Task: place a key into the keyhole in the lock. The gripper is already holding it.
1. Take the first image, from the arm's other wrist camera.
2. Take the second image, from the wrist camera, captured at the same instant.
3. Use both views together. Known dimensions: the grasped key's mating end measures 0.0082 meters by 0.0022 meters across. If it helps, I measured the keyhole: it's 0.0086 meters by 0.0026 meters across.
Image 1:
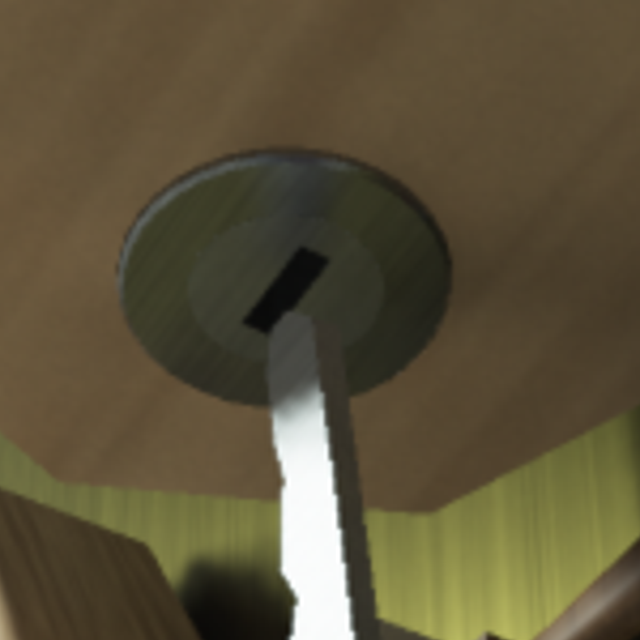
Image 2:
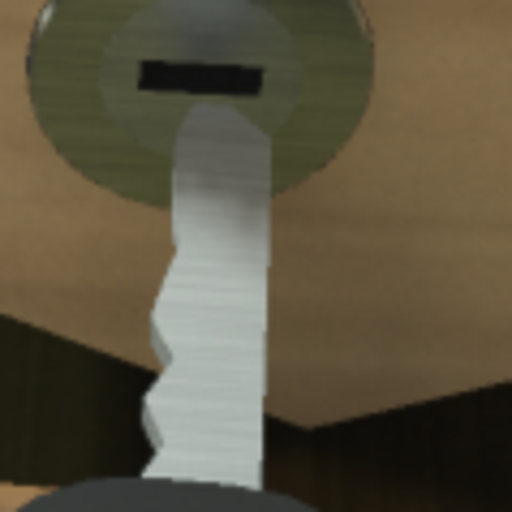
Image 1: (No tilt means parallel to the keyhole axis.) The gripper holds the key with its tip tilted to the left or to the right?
The tip is tilted to the left.
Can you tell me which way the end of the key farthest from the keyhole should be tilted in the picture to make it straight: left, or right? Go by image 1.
Left
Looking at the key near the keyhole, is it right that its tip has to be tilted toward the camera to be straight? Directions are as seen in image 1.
No
